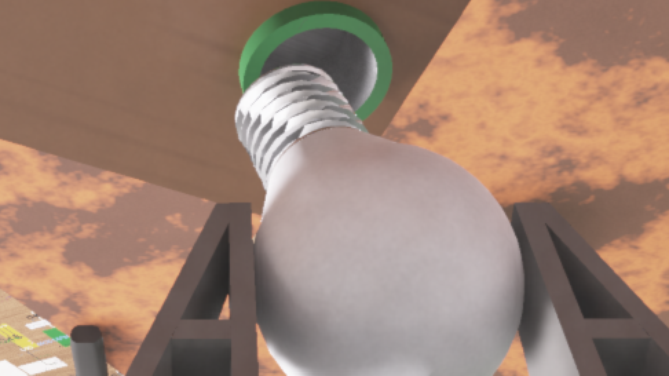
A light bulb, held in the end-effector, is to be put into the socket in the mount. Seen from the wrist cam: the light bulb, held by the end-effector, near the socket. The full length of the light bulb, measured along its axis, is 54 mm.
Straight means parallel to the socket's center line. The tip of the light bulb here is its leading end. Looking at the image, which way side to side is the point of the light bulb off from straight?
Left
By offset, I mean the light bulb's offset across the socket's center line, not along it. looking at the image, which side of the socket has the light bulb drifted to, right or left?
left
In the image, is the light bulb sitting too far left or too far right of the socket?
Left
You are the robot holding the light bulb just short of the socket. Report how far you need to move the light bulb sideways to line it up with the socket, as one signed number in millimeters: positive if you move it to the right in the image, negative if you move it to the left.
+6 mm
